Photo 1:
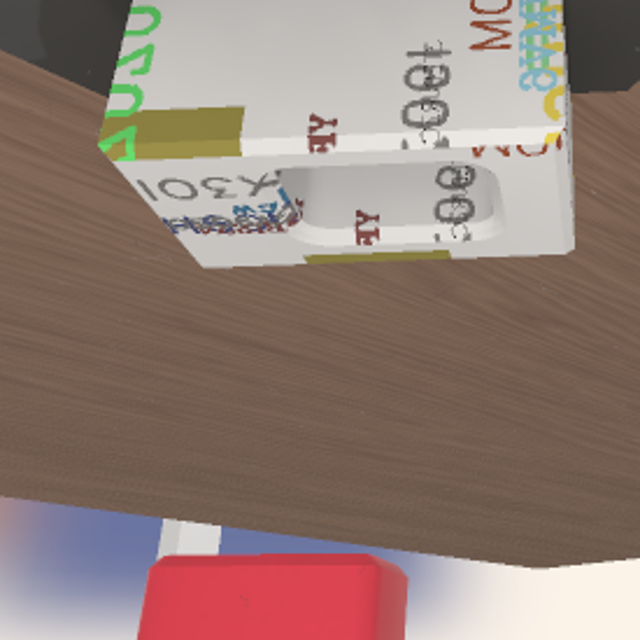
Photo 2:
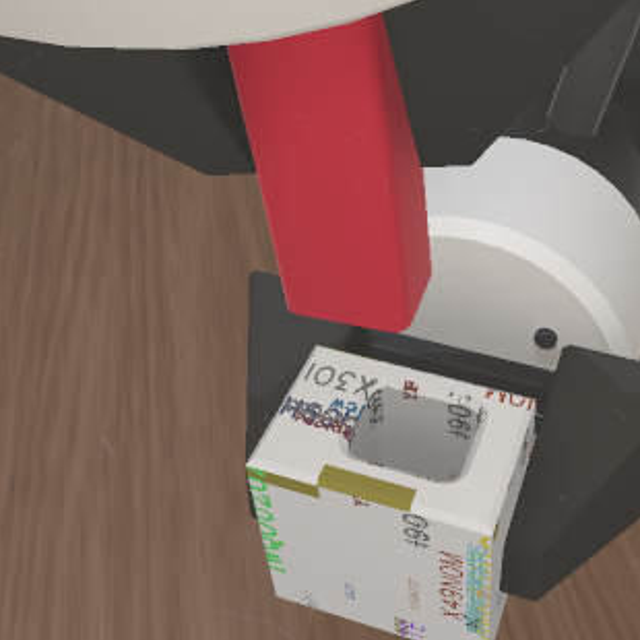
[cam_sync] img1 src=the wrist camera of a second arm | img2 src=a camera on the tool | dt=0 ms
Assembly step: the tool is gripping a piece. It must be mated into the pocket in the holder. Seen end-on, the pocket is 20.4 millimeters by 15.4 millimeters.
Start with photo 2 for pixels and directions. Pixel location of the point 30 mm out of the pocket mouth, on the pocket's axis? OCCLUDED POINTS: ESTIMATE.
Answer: (408, 305)

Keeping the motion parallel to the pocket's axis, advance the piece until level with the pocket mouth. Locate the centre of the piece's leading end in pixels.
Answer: (373, 424)

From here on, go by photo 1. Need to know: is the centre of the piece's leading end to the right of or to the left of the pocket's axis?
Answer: left

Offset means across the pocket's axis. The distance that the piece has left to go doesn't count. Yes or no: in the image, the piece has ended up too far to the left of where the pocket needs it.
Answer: Yes

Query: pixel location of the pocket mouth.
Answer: (387, 206)

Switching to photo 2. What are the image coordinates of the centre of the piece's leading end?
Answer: (361, 291)

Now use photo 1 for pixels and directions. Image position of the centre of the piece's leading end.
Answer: (285, 561)

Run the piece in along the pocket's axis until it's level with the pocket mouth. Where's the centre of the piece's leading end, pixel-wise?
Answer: (323, 216)

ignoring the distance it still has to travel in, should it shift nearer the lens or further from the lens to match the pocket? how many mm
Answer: nearer the lens, 3.2 mm

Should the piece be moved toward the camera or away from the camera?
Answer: toward the camera

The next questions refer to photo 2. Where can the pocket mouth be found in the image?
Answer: (414, 427)

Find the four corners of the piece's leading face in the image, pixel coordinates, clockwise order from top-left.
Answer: (323, 253), (428, 272), (403, 333), (291, 312)

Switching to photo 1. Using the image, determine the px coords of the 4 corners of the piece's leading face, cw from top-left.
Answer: (156, 555), (368, 553), (402, 567), (213, 569)

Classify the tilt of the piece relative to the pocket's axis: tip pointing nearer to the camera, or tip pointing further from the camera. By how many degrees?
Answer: 3° nearer

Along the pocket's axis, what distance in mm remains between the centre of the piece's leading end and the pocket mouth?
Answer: 32.3 mm

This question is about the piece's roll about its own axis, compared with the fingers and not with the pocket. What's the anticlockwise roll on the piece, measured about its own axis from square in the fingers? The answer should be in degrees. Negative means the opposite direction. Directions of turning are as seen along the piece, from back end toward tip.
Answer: -14

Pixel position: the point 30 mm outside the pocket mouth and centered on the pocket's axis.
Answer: (364, 527)
